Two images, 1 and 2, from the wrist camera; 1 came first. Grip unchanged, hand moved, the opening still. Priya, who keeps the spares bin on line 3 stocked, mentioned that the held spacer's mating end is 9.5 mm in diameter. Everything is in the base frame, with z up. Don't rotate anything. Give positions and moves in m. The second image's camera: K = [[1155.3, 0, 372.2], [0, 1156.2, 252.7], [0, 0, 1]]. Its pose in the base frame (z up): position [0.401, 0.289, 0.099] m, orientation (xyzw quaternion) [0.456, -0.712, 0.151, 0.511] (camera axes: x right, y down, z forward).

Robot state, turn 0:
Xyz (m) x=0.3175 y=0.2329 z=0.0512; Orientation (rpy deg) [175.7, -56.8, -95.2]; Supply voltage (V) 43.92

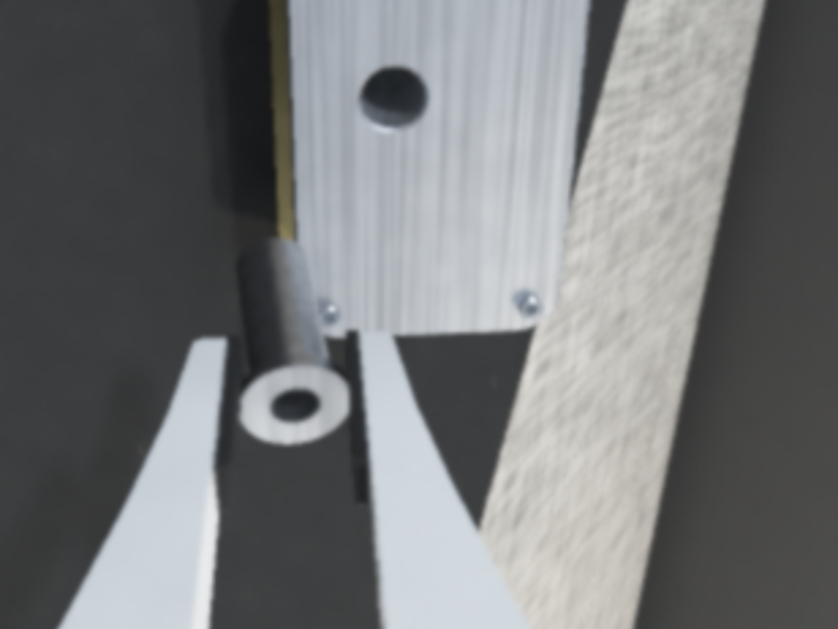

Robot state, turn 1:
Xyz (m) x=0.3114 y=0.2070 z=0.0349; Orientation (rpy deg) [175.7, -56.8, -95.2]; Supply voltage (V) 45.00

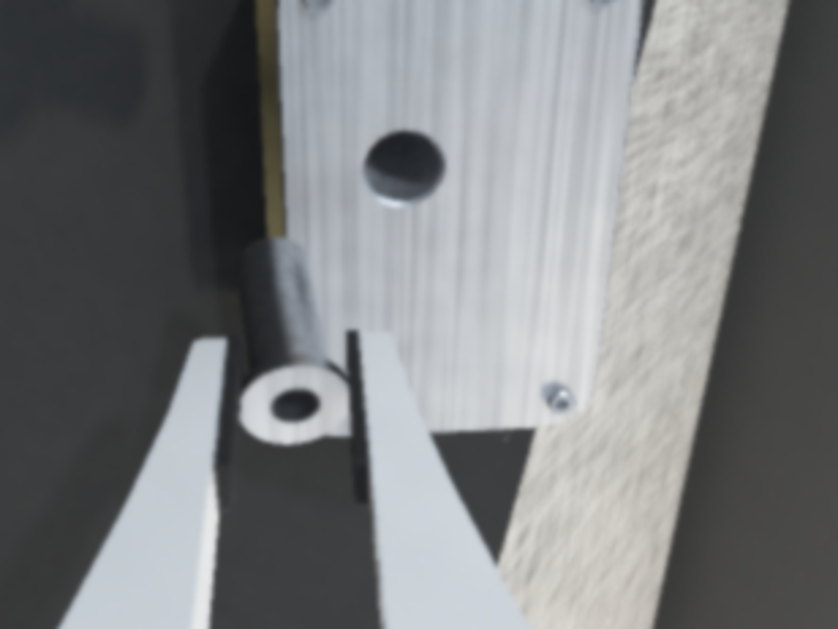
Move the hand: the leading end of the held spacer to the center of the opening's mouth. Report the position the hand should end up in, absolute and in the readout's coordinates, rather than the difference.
x=0.3183 y=0.1885 z=0.0447
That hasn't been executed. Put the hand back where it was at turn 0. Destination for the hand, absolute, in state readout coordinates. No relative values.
x=0.3175 y=0.2329 z=0.0512
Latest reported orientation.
[175.7, -56.8, -95.2]
